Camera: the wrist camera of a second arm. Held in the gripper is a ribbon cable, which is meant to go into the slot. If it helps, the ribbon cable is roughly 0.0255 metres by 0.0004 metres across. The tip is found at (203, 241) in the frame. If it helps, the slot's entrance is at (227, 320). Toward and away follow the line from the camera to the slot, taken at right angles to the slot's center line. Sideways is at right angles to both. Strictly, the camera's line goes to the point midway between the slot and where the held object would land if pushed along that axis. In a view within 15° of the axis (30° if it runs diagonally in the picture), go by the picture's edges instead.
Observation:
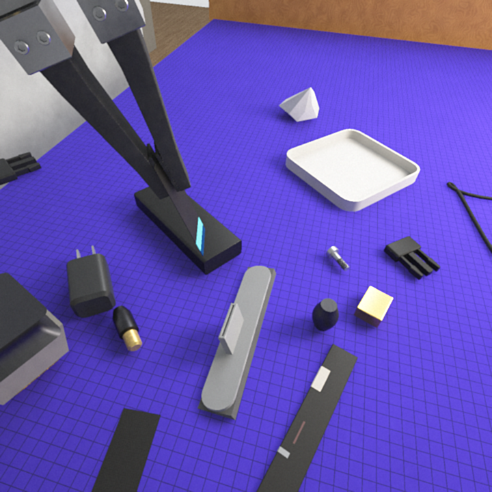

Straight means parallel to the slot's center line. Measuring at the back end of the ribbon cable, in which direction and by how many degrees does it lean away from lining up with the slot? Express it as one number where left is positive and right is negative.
+4°

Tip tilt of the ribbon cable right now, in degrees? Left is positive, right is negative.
-4°

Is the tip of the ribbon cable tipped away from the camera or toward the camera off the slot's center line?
toward

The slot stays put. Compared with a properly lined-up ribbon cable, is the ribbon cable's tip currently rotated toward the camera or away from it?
The tip is rotated 3° toward the camera.

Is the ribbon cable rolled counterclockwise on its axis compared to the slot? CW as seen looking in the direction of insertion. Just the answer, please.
yes

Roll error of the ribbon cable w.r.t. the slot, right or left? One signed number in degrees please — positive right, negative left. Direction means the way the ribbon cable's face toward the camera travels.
19

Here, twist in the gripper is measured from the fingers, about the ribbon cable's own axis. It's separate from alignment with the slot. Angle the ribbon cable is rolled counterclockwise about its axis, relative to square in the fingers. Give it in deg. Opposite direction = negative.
-9

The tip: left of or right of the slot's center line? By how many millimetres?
5.8 mm right

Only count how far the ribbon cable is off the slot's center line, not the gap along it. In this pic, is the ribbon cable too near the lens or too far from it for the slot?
Too far

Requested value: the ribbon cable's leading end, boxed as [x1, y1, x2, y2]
[202, 229, 204, 255]

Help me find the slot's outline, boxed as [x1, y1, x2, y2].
[221, 304, 234, 336]

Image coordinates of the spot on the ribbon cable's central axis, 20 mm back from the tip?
(190, 216)

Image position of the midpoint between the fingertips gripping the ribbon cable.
(174, 185)

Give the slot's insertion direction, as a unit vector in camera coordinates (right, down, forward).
[0.23, 0.72, 0.66]

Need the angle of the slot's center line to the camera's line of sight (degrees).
39

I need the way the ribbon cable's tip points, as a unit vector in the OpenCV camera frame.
[0.31, 0.71, 0.63]

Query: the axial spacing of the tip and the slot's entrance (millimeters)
67.7

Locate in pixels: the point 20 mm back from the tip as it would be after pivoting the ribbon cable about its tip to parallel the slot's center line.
(193, 216)

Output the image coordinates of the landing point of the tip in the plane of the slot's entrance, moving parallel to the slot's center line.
(232, 309)
